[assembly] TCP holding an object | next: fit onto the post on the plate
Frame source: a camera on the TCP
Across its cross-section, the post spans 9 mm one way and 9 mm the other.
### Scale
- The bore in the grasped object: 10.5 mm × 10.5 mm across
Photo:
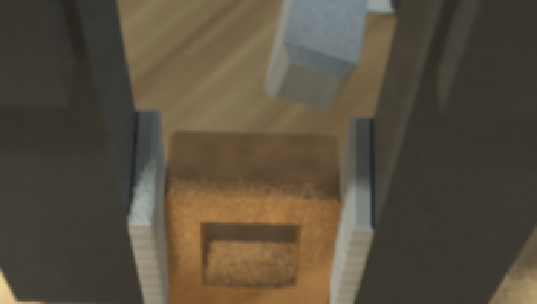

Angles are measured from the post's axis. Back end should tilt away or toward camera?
away
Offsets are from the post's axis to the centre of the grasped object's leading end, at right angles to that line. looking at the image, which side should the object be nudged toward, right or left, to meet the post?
right
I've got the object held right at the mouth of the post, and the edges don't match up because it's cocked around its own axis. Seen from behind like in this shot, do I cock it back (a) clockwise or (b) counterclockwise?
a
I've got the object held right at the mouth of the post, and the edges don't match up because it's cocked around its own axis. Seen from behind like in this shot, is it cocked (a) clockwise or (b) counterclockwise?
b
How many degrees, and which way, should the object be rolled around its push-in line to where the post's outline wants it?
13° clockwise.
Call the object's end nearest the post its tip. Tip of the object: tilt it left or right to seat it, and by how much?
Right by 8°
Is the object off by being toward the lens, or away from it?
Away from the lens, 2.4 mm.
